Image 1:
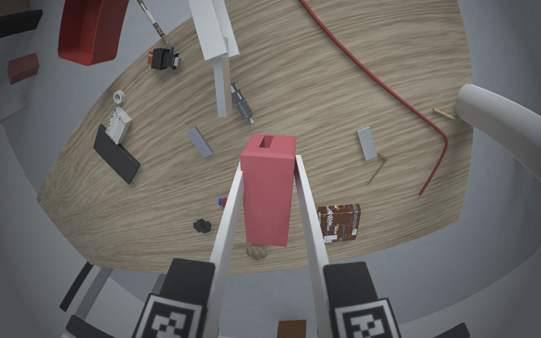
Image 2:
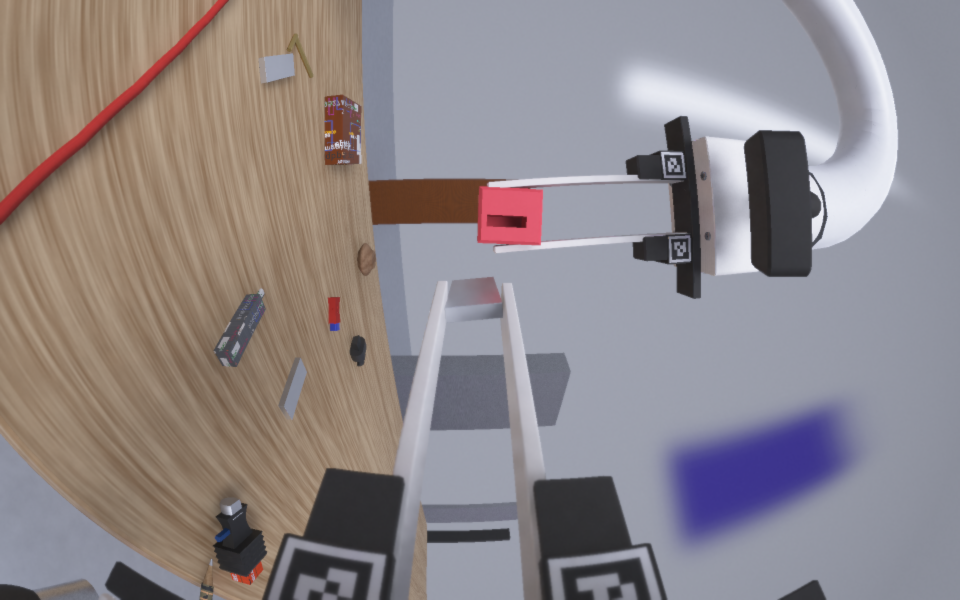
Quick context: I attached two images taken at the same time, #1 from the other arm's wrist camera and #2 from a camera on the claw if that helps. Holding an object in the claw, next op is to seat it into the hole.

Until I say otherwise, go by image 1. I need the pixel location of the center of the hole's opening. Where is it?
(266, 141)
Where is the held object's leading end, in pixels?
(225, 113)
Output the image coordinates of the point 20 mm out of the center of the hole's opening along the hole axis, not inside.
(267, 107)
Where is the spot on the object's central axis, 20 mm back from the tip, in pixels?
(223, 84)
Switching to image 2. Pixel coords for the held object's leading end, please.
(473, 283)
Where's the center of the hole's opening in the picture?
(506, 221)
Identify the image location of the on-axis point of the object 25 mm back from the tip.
(473, 295)
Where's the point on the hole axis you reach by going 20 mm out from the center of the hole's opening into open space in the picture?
(510, 220)
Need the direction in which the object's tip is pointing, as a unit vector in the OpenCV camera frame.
[-0.02, -0.22, 0.97]
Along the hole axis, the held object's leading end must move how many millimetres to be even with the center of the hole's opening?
12 mm
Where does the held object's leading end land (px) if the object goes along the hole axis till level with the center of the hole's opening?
(473, 280)
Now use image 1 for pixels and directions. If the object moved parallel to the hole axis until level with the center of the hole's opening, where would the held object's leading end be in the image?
(227, 130)
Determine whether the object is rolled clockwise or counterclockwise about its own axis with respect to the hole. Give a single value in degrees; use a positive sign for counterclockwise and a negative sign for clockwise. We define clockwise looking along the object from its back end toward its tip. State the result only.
7
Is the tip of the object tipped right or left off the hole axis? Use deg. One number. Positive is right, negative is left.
2
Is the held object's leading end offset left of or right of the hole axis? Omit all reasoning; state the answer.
Left
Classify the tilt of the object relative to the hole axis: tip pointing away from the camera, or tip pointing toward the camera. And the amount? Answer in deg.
0°
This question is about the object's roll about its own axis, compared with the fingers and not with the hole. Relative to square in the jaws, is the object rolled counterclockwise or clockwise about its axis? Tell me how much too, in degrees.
7° counterclockwise
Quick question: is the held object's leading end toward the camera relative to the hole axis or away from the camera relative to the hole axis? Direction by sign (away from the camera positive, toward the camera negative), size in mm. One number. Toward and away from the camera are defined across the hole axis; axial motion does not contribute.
23
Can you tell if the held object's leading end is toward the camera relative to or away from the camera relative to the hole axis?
Away
